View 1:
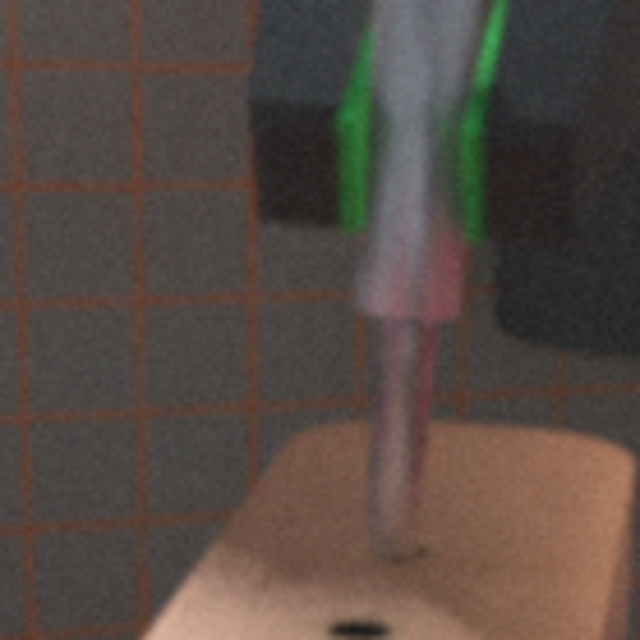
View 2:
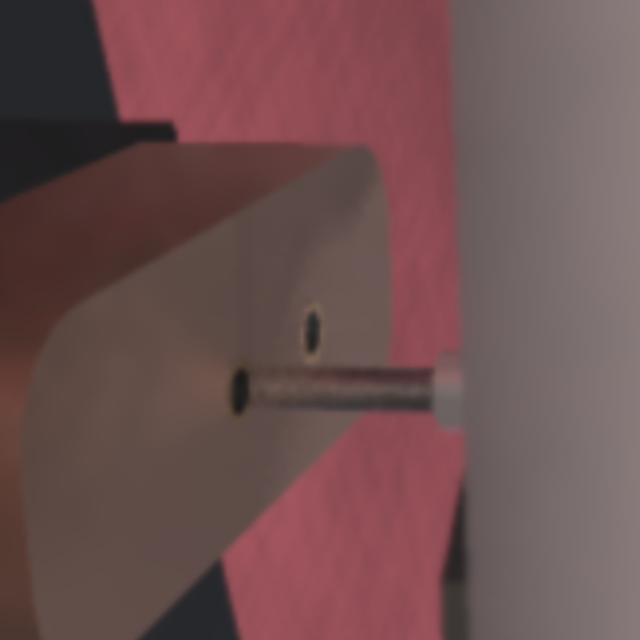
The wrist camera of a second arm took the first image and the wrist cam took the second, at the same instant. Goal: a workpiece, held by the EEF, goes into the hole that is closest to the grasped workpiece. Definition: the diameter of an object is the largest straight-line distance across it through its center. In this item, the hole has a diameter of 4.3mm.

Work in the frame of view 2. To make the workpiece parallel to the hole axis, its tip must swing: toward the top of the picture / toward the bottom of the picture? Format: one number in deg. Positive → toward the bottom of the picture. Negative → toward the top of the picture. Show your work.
Tip at (250, 386)
10 mm back along its center line: (356, 388)
If it were straight, that would be at (356, 393)
The difference has a component of 5.1 px toward the top of the picture
At about 11.5 px/mm, that's 5.1 / 11.5 = 0.4 mm
Its back end leans asin(0.4 / 10) = 2° that way, so its tip points toward the bottom of the picture
Answer: -2
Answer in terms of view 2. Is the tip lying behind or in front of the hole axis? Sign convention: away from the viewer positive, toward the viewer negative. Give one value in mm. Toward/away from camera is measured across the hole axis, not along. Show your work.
View 2: tip at (250, 386), hole at (239, 391)
View 1: tip at (391, 555), hole at (398, 550)
Let g be the gap along the axis, d the offset away from view 2's camera, and s the offset downward in view 2
s ≈ -0.5 mm
In view 2 it looks 1.0 mm out along the axis: 0.92 g + 0.39 d = 1.0
In view 1 it looks -0.4 mm out along the axis: 0.95 g - 0.26 d + 0.14 s = -0.4
Solving: g = 0.2 mm, d = 2.1 mm
Answer: 2.1
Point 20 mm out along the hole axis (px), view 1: (403, 277)
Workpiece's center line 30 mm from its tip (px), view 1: (419, 135)
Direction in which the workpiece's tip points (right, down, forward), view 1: [-0.12, 0.93, 0.34]
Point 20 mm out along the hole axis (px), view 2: (458, 406)
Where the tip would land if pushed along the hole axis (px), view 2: (248, 386)
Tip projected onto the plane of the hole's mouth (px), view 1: (391, 558)
